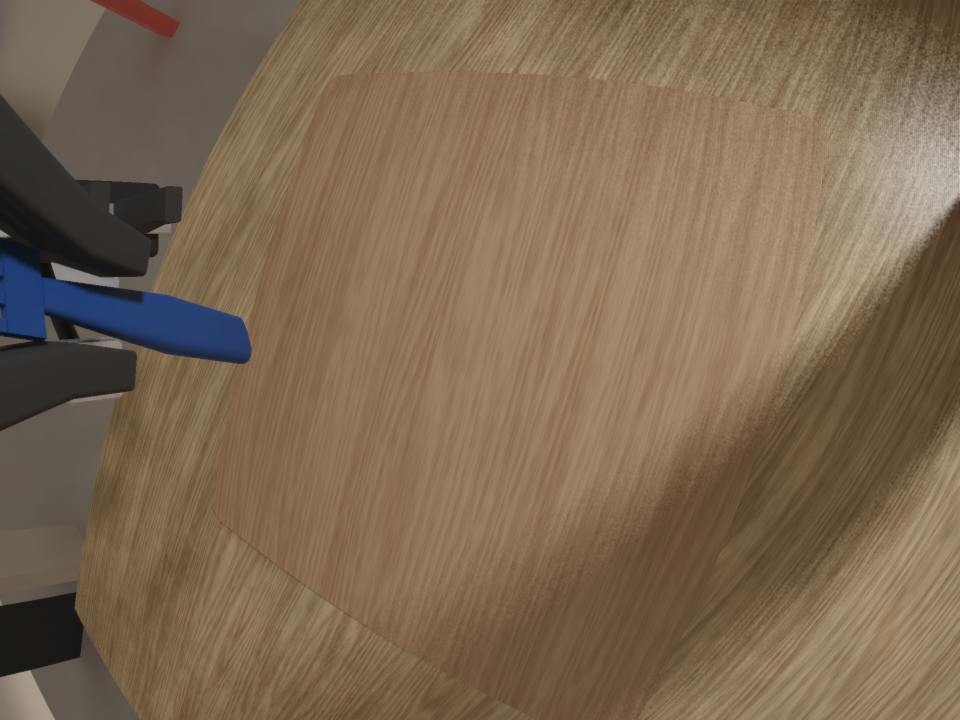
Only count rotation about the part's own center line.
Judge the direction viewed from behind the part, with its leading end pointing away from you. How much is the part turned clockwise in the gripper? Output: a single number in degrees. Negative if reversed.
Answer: -22

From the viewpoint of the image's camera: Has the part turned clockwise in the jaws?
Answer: no

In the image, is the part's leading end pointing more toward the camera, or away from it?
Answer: away

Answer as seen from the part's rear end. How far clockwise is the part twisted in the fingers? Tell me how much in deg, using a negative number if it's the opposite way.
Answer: -22
